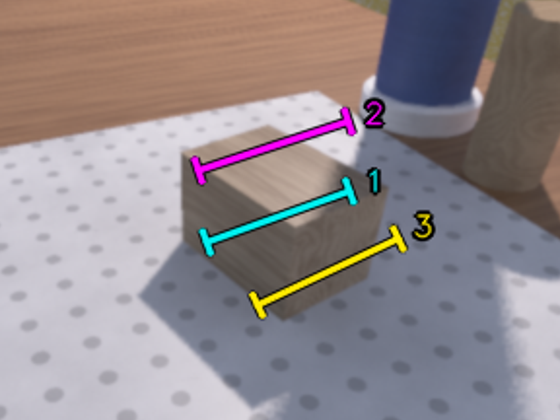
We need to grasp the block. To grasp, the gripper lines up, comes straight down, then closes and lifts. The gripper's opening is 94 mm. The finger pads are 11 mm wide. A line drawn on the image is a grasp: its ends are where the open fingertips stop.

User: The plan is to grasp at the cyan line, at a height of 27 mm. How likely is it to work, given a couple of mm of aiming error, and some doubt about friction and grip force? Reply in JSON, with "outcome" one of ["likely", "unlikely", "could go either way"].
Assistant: {"outcome": "likely"}
